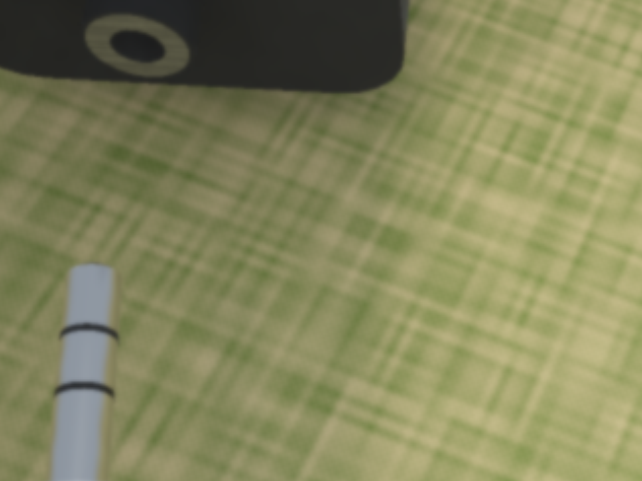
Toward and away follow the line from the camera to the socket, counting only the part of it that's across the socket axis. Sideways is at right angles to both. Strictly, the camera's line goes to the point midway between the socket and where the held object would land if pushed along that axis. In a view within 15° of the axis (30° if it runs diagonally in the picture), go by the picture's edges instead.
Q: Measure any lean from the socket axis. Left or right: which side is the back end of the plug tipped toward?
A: Right
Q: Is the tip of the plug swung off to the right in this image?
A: No.
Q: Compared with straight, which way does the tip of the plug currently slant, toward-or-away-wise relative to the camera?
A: Away from the camera
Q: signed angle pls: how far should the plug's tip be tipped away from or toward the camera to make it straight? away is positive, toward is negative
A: -6.2°
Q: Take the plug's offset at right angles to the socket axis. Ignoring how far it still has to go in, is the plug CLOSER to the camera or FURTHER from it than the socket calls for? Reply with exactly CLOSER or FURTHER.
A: FURTHER
